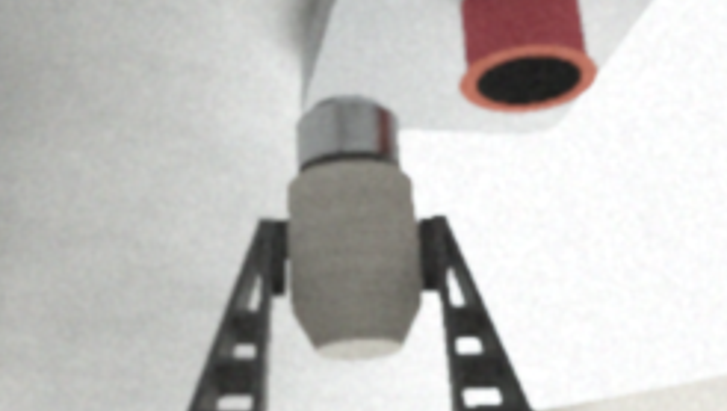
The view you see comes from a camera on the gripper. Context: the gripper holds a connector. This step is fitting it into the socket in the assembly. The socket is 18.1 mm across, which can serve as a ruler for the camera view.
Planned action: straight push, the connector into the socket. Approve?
Not yet. Shift the connector 31.0 mm right and 5.2 mm closer to the camera. Then push it straight in.
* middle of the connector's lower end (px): (346, 111)
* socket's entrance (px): (529, 81)
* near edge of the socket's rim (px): (531, 54)
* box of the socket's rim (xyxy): [475, 54, 582, 106]
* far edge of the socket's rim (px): (527, 105)
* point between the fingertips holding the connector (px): (353, 227)
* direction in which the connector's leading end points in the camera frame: [-0.06, -0.87, 0.48]
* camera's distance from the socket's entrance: 18.4 cm
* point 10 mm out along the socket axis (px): (535, 135)
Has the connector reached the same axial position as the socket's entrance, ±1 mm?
yes
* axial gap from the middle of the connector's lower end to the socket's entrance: 0.3 mm
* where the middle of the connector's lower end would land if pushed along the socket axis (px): (346, 109)
